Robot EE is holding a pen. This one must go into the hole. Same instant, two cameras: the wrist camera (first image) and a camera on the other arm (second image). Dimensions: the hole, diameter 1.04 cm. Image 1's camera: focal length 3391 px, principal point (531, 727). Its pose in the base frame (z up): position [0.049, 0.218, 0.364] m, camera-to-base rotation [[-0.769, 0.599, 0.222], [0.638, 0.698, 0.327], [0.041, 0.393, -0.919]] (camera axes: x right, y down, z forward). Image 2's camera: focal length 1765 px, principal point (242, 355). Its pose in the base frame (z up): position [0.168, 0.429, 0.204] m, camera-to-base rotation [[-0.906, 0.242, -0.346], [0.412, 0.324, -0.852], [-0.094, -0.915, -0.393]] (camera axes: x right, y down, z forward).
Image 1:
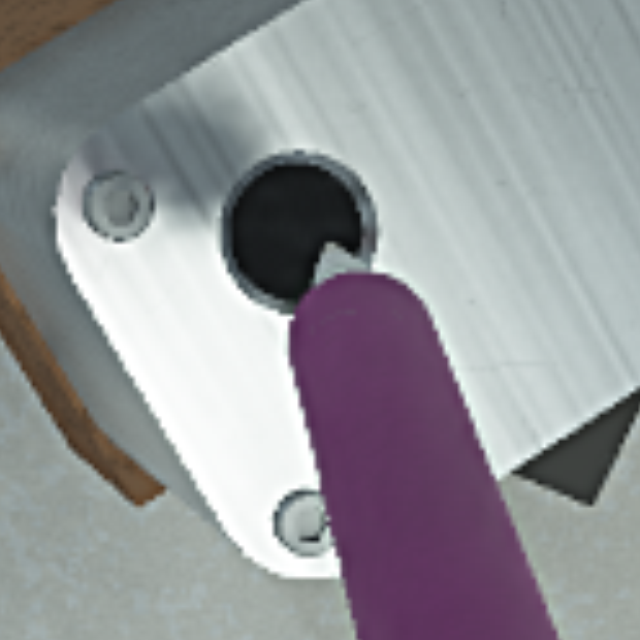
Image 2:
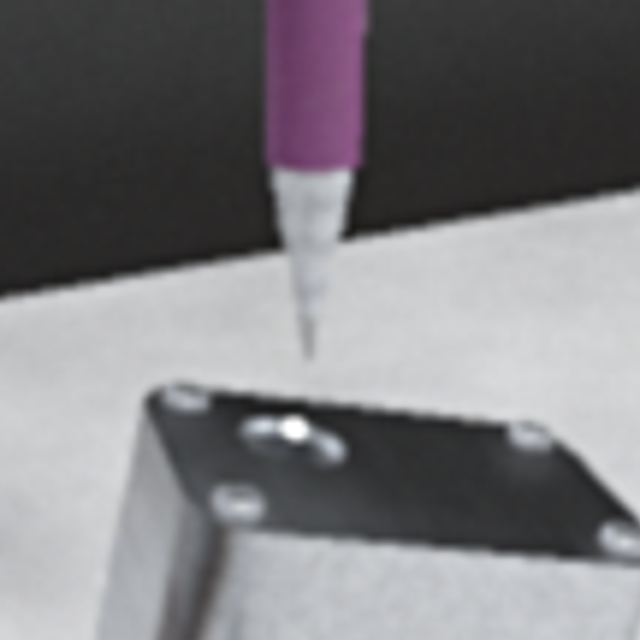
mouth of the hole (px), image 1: (299, 233)
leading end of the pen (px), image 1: (331, 249)
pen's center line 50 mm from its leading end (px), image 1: (403, 474)
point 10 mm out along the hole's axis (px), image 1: (333, 248)
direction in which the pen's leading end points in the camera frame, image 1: [-0.14, -0.39, 0.91]
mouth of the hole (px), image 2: (291, 442)
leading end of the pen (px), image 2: (309, 359)
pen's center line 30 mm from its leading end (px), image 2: (313, 98)
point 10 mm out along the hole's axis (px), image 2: (310, 361)
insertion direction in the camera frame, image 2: [-0.21, 0.92, 0.32]
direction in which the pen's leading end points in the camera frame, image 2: [0.00, 0.91, 0.42]
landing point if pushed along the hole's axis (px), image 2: (289, 442)
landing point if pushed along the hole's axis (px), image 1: (296, 234)

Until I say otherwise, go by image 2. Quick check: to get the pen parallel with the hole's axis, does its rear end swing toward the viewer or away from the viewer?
away

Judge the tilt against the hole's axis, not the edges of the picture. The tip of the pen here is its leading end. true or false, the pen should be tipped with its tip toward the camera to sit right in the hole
true

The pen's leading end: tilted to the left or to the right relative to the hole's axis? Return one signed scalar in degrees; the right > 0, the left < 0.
11

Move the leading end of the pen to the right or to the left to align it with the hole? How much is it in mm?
0 mm
